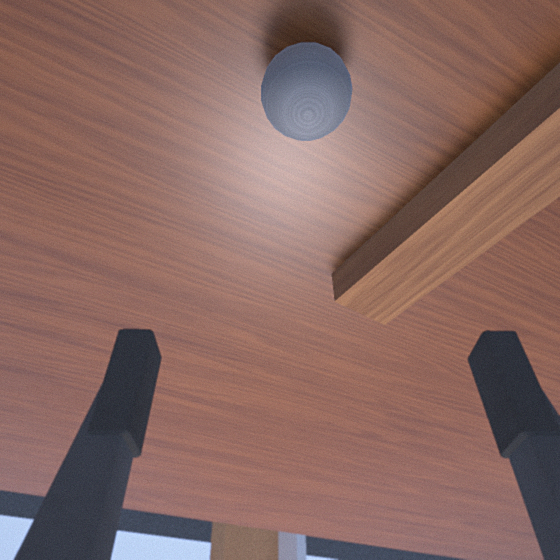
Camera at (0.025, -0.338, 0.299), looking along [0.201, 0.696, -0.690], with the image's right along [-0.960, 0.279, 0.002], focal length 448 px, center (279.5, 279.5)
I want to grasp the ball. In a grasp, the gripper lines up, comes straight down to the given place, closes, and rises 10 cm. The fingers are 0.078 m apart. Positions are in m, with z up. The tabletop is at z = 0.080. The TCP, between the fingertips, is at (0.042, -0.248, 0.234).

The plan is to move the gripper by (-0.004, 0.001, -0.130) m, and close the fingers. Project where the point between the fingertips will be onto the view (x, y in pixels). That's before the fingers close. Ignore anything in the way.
(307, 104)

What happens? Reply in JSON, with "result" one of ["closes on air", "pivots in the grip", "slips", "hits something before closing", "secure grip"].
{"result": "secure grip"}
